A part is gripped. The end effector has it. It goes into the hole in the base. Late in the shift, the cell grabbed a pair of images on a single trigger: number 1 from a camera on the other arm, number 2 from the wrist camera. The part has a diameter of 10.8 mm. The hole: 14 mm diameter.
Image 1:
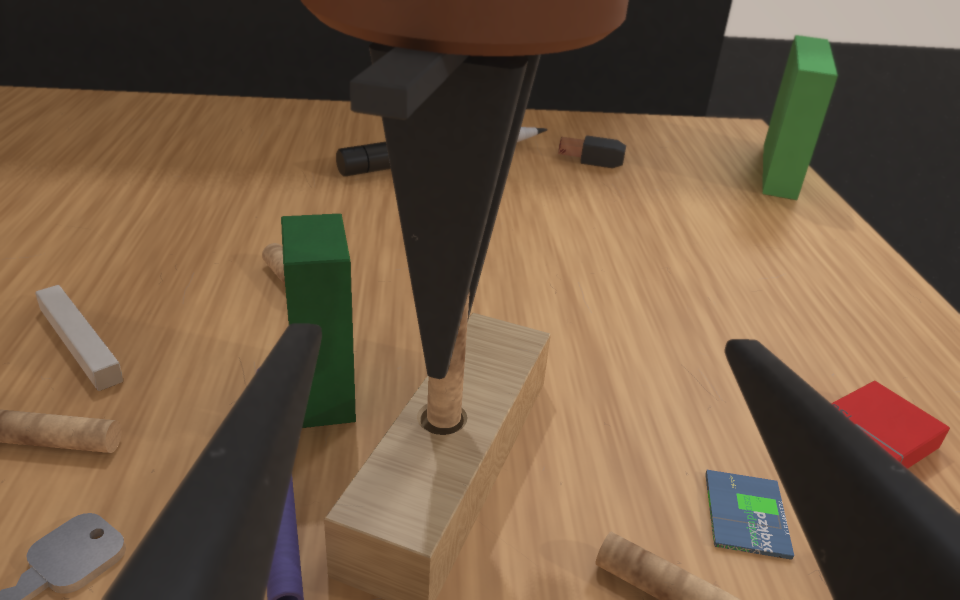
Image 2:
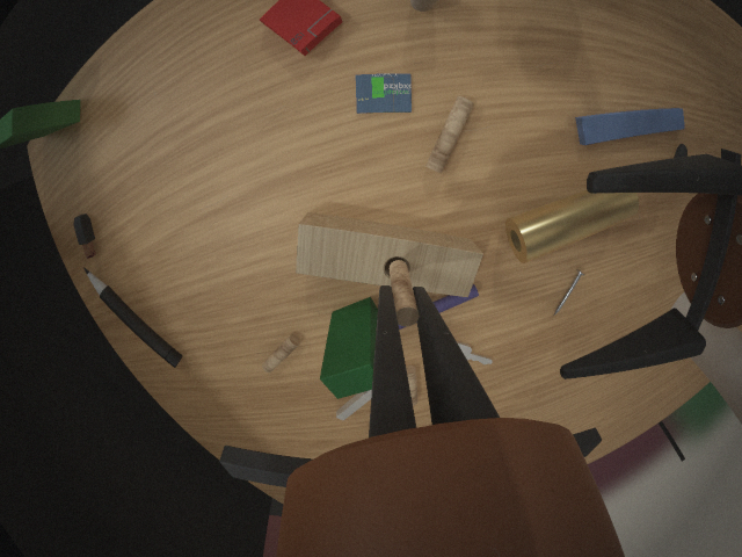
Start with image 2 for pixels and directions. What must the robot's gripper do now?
It's lined up and straight, so push it straight in.
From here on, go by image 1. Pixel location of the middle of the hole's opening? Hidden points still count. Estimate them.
(442, 417)
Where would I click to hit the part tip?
(443, 416)
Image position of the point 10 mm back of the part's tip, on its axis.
(445, 392)
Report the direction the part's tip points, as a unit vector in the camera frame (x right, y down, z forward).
[-0.06, 0.83, 0.55]
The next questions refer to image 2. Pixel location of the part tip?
(398, 268)
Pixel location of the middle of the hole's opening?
(396, 268)
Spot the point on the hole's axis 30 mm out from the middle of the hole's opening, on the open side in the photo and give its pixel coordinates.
(401, 295)
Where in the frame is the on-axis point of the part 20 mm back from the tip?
(401, 285)
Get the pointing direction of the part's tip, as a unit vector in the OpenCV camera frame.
[-0.04, -0.47, 0.88]
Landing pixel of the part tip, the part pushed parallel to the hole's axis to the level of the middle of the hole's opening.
(398, 267)
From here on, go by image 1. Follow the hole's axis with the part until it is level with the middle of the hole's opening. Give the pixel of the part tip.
(443, 419)
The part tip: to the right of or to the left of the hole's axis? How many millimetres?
right, 1 mm
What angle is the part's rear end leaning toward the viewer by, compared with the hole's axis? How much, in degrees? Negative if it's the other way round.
0
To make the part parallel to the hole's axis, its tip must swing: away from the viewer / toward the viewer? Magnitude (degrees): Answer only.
0°
